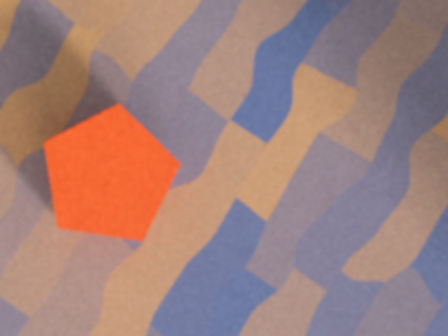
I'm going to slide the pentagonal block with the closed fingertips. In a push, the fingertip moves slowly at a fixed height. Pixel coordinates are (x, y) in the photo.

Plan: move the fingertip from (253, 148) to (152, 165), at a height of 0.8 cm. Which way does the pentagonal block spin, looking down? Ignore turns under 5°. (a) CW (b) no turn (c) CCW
b
